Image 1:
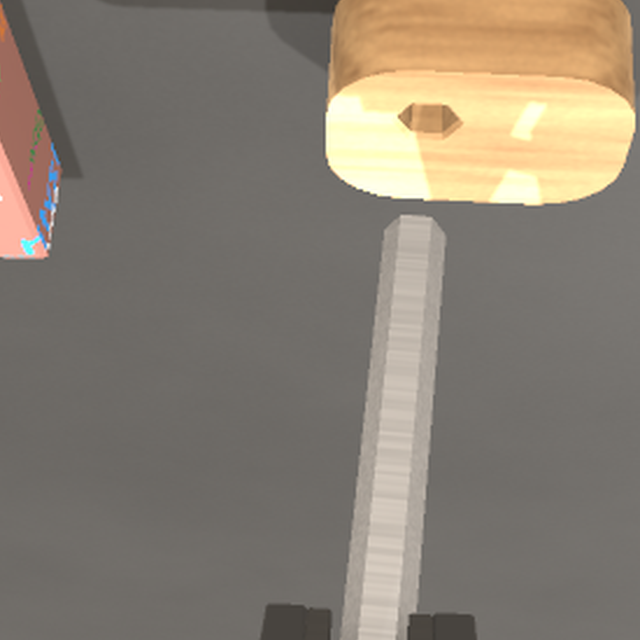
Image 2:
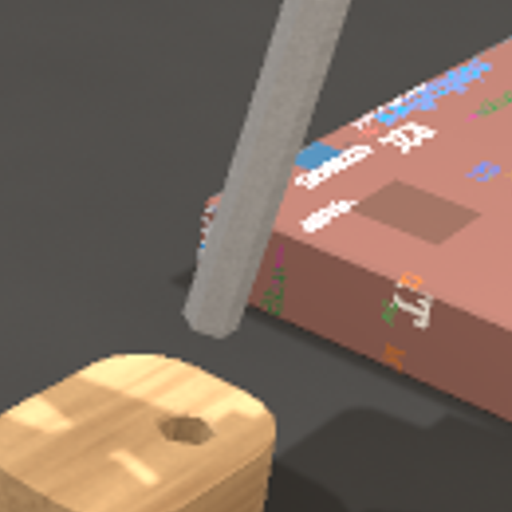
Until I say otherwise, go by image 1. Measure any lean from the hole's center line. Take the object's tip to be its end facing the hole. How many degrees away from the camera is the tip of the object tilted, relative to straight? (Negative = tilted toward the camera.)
10°

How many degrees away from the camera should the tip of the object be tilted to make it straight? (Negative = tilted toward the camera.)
-10°

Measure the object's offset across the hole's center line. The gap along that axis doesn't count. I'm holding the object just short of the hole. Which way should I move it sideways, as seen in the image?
Right.

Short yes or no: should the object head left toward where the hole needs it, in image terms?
No

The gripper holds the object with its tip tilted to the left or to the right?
The tip is tilted to the right.
